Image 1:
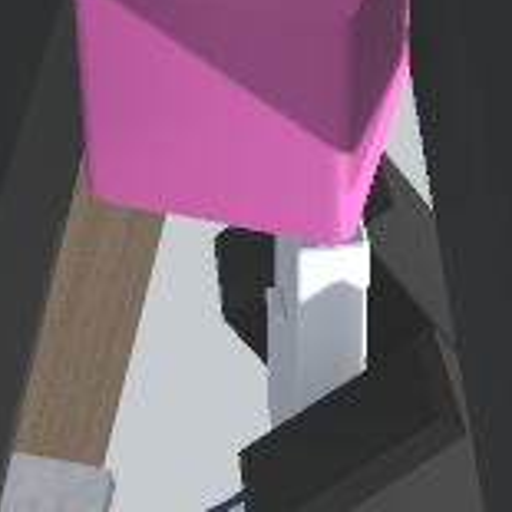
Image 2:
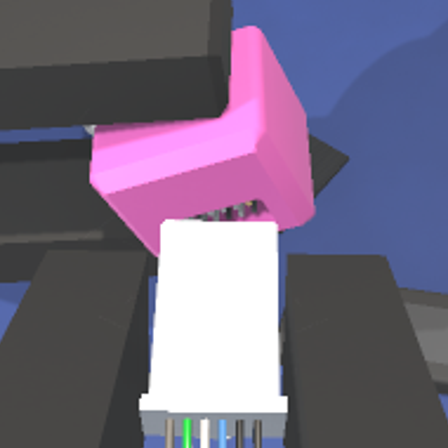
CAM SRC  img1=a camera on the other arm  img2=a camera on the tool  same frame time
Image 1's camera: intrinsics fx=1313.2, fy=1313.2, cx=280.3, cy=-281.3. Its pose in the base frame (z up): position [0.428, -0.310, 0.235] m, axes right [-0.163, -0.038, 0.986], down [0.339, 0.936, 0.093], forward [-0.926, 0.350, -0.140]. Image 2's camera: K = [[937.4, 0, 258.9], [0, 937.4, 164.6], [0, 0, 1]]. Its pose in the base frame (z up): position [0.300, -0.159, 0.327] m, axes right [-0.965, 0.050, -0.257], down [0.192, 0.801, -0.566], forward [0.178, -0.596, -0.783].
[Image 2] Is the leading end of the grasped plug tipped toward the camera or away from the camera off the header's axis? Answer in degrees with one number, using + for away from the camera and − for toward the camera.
-1

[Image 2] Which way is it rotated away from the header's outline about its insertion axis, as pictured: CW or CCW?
CW

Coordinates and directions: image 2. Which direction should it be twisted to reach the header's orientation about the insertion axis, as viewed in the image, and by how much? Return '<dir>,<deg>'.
counterclockwise,24

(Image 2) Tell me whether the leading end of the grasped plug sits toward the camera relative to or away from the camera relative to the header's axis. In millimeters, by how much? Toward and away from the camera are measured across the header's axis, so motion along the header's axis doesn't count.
toward, 9 mm

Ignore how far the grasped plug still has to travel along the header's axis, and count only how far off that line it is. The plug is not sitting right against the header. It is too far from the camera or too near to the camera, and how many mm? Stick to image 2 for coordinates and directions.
Too near to the camera, by 9 mm.

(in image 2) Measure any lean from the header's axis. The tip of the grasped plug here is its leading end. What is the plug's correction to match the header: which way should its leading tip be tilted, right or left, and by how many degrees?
Left, 2 degrees

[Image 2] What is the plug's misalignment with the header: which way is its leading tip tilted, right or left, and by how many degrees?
Right, 2 degrees
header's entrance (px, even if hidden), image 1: x=218, y=127
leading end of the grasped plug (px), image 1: x=319, y=192
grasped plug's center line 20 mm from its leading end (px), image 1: x=317, y=365
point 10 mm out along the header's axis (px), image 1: x=221, y=217
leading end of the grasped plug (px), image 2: x=219, y=234
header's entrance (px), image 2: x=220, y=224
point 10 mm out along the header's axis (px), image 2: x=220, y=283
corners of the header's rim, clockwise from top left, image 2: x=161, y=224, x=260, y=198, x=278, y=224, x=182, y=249
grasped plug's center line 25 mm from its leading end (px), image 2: x=214, y=412
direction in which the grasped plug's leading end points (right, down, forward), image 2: [0.00, -0.78, 0.62]
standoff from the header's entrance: 8 mm
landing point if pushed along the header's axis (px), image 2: x=219, y=185
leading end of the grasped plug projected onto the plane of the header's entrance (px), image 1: x=319, y=118

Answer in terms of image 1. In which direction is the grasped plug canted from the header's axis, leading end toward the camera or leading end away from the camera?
away

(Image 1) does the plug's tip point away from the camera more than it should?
yes
